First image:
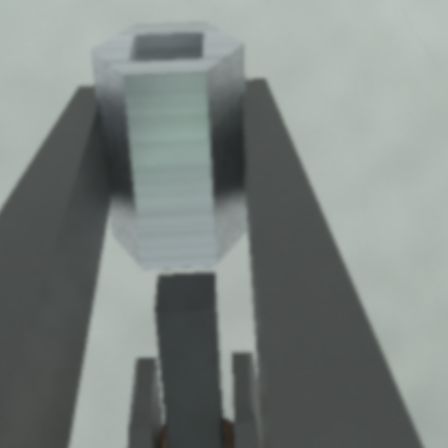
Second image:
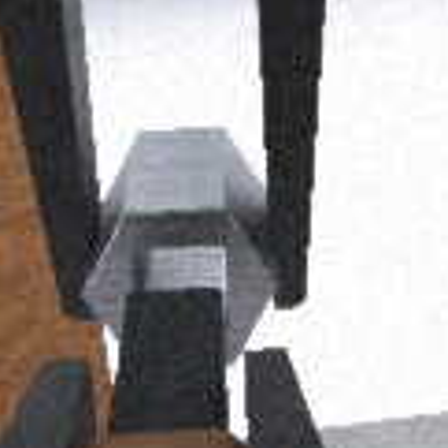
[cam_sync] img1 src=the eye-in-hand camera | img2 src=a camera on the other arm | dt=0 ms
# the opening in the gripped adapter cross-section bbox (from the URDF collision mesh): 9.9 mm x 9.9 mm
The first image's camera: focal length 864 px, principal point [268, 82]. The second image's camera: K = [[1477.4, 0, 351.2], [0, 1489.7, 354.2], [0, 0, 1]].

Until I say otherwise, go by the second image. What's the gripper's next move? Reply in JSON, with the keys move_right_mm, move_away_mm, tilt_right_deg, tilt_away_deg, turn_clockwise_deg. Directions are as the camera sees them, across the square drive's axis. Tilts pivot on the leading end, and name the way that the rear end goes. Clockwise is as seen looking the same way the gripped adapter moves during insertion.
{"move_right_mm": 0.0, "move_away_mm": 0.0, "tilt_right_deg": 0, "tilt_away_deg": 0, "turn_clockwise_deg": 0}

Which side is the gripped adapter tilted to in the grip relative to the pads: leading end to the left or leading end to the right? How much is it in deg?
0.0 degrees

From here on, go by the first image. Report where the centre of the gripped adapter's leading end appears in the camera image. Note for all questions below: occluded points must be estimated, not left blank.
[181, 233]

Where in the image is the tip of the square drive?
[185, 291]

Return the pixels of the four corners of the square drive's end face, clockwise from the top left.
[157, 274], [215, 270], [216, 309], [153, 312]

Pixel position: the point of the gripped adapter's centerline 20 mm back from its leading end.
[172, 115]

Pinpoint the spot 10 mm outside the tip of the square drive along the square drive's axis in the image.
[181, 238]

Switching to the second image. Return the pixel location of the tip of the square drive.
[178, 333]

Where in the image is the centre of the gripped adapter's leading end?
[180, 291]

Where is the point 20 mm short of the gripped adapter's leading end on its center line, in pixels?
[184, 227]

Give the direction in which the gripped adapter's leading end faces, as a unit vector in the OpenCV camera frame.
[0.08, 0.42, -0.91]

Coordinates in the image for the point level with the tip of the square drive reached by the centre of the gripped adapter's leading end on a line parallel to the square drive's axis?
[178, 333]

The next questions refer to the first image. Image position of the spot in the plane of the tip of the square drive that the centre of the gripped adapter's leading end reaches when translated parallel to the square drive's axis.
[185, 291]
